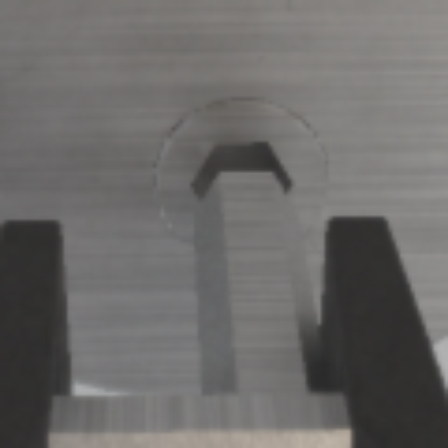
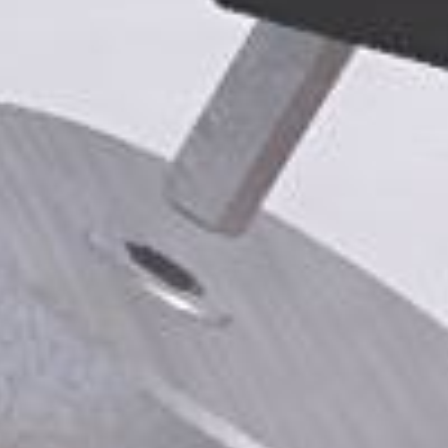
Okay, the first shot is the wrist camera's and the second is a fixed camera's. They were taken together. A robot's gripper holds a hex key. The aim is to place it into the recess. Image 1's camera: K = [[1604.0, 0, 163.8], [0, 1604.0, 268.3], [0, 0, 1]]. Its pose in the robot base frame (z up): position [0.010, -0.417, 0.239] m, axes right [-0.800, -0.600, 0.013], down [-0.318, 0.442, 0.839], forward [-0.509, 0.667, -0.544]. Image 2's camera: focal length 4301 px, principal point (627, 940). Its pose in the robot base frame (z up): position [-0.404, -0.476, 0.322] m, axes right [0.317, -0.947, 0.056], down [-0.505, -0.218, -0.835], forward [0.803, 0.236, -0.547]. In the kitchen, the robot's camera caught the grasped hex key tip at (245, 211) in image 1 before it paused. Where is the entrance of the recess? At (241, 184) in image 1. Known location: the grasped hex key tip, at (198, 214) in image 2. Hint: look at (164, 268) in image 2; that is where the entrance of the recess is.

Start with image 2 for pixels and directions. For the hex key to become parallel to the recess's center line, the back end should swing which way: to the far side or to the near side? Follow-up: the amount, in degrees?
0 degrees
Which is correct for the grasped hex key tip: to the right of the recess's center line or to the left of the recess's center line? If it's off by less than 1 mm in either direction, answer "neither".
neither
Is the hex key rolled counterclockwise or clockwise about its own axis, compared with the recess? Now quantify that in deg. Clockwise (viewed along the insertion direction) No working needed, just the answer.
0 degrees
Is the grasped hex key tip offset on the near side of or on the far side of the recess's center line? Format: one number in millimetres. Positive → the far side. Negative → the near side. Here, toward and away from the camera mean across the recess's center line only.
0
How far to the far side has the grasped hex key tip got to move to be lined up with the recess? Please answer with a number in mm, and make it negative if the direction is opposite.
0
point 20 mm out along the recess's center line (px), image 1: (254, 282)
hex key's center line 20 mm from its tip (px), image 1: (257, 317)
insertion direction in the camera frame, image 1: [-0.01, -0.43, 0.90]
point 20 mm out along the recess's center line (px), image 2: (275, 86)
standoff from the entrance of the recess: 6 mm
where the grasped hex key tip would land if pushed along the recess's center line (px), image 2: (164, 268)
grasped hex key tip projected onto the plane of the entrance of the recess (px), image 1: (241, 184)
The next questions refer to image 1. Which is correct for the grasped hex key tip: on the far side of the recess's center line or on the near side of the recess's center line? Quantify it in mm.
0 mm
